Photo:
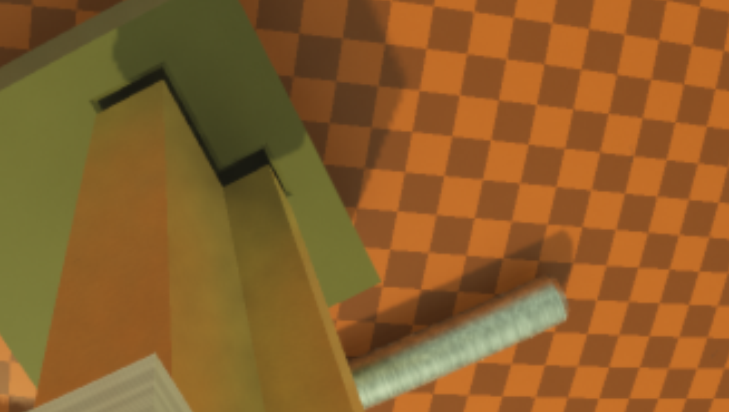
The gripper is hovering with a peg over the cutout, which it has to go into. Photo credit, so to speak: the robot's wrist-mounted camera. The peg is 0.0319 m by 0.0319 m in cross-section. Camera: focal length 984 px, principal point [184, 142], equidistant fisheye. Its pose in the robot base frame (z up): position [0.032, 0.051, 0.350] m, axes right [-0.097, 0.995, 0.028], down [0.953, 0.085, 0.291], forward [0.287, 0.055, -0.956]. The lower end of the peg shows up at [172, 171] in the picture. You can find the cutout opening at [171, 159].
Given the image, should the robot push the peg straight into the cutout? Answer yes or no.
Yes. It's lined up and straight, so guide it straight in.

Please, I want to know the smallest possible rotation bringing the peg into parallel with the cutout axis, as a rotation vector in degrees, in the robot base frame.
[0, 0, 0]

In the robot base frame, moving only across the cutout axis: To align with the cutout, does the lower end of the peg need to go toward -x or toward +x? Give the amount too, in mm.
0.0 mm

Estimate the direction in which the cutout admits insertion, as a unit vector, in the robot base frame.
[0.00, 0.00, -1.00]

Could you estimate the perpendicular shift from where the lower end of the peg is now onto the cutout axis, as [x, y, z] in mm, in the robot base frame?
[0.0, -0.1, 0.0]
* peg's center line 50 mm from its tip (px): [178, 292]
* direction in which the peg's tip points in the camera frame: [-0.03, -0.29, 0.96]
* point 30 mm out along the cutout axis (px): [173, 218]
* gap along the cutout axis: 7.0 mm
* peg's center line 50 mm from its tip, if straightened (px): [178, 292]
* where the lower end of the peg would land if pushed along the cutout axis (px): [171, 159]
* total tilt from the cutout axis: 0°
